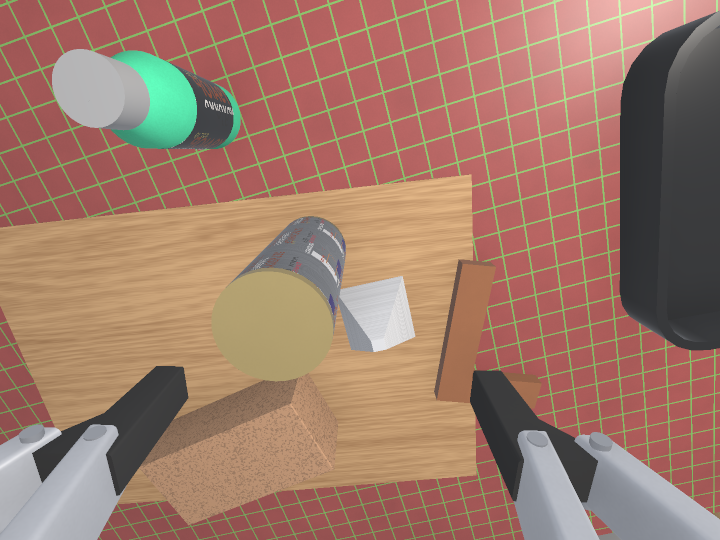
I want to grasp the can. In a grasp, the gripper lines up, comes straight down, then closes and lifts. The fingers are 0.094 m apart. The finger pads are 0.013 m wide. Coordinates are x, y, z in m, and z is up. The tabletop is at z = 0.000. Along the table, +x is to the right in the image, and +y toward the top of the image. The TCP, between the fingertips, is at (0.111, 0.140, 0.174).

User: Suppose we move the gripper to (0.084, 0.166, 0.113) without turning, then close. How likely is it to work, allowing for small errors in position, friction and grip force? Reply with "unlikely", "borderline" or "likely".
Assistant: unlikely

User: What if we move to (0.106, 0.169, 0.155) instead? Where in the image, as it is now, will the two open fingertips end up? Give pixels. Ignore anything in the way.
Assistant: (186, 281) and (451, 284)

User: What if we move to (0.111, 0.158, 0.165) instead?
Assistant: (191, 321) and (468, 324)

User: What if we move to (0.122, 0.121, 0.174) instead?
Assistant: (227, 430) and (499, 434)

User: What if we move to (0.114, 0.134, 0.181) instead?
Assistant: (189, 411) and (486, 415)

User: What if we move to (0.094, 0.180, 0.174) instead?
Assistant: (111, 267) and (429, 271)

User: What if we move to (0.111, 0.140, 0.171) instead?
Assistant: (189, 377) and (469, 381)

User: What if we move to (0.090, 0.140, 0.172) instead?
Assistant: (128, 378) and (408, 382)

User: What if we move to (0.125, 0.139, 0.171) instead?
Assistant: (234, 379) and (511, 382)
